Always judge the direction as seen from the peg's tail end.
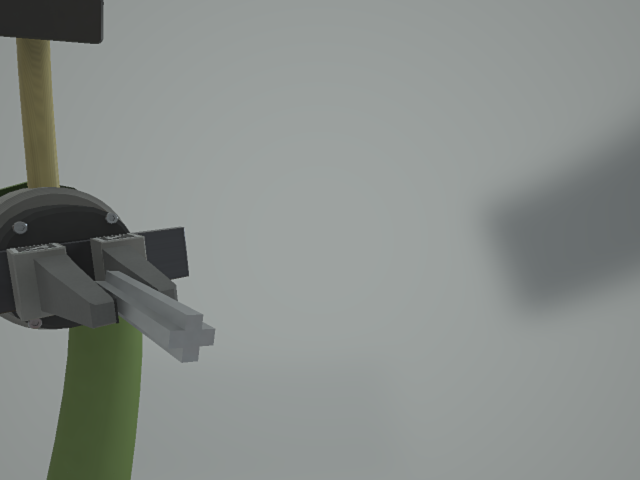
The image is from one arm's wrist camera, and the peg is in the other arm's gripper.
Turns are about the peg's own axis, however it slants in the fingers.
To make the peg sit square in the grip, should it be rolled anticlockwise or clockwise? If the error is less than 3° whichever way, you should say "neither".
clockwise
